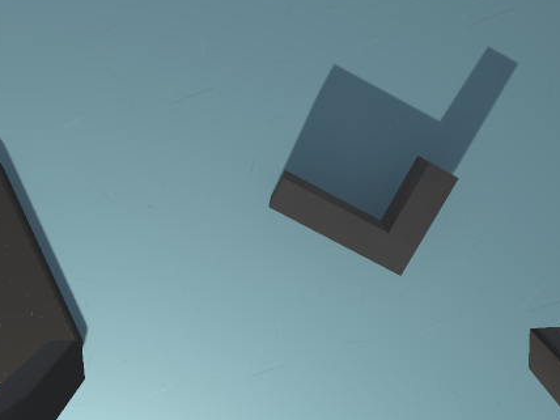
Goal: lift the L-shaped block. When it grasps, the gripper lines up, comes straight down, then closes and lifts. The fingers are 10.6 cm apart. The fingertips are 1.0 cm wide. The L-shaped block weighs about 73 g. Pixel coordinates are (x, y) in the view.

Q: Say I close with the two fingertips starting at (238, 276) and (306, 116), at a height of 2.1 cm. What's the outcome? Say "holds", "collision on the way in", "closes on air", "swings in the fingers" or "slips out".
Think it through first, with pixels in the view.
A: Way in: clear.
The fingers overlap it by 1.0 cm from their tips.
Width at the pads: 1.8 cm
Once gripped, the pads press on it head-on.
Weight: about 73 g
Center of mass: (367, 214), 5.6 cm horizontally from the middle of where it's gripped
The pads can hold that.
Answer: holds
